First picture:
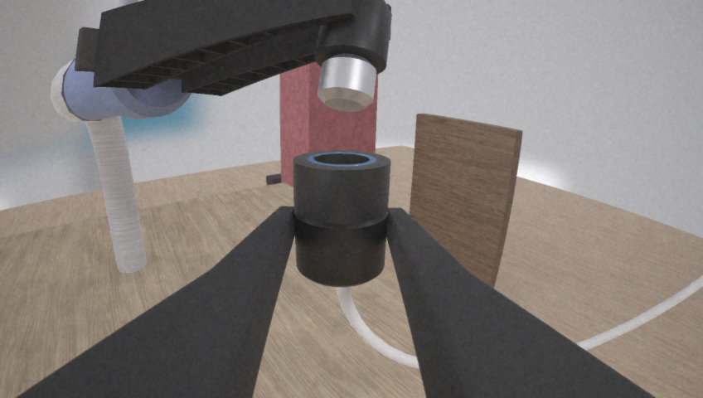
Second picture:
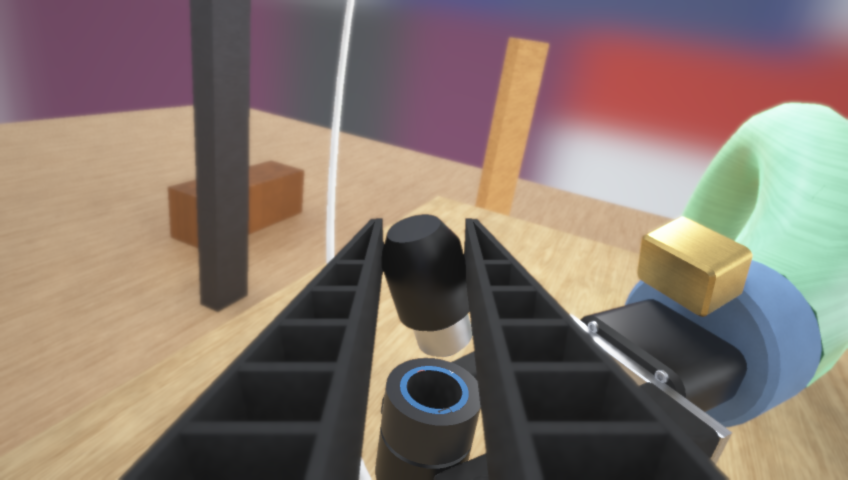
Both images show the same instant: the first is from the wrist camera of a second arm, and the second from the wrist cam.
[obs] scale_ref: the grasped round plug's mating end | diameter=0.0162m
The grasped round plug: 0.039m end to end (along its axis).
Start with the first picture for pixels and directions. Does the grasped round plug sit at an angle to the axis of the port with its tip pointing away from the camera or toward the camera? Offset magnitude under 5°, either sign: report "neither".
Toward
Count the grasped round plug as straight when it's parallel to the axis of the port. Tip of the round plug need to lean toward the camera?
No
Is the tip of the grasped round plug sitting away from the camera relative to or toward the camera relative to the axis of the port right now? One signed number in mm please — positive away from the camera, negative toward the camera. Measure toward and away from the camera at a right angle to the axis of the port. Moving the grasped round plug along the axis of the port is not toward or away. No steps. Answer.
-1.7
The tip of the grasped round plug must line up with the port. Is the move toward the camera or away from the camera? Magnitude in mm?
Away, 1.7 mm
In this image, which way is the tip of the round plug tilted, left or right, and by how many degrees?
Left, 7 degrees
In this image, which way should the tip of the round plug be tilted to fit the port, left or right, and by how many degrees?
Right, 7 degrees
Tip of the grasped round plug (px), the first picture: (344, 105)
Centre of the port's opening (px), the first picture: (341, 158)
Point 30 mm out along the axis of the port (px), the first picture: (343, 57)
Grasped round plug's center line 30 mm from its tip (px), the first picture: (356, 18)
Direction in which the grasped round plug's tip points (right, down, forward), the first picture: [-0.13, 0.99, -0.05]
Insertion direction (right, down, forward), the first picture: [-0.02, 0.95, 0.31]
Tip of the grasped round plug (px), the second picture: (446, 343)
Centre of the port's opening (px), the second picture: (434, 388)
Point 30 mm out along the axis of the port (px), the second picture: (449, 303)
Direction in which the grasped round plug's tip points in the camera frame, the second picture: [0.24, 0.85, 0.47]
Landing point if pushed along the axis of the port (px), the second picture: (438, 386)
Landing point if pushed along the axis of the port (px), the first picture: (343, 159)
